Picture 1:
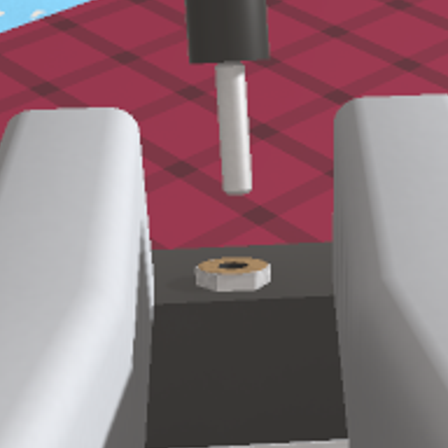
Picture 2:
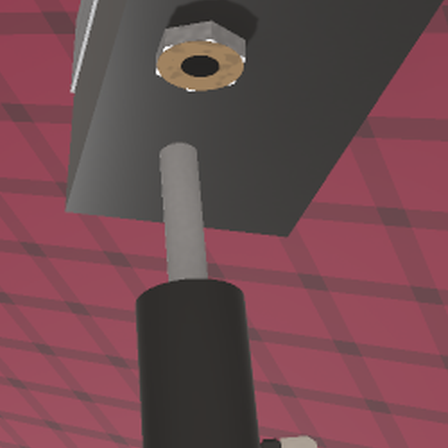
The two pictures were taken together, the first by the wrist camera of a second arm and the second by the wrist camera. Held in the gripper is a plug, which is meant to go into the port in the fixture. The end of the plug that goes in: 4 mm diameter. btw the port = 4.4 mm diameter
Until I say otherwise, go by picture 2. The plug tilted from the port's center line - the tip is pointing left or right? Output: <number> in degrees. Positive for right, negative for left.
-5
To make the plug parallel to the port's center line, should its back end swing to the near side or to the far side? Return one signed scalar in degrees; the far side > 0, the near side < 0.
+1
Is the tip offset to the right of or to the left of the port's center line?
left
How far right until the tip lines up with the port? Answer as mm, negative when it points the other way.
+2
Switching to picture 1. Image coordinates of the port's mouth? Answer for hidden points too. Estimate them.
(233, 265)
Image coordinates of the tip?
(238, 193)
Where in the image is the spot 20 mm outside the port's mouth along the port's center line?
(229, 123)
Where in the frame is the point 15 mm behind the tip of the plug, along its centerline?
(230, 83)
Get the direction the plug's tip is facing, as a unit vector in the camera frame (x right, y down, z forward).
[0.07, 0.99, 0.13]
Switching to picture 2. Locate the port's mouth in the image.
(200, 66)
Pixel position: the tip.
(177, 148)
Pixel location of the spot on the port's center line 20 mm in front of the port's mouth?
(198, 225)
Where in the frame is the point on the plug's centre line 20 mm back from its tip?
(191, 320)
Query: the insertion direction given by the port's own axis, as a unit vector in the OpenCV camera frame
[0.01, -0.85, 0.53]
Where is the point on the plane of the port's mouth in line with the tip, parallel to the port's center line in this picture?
(179, 67)
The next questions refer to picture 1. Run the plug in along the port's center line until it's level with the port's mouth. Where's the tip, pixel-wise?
(240, 269)
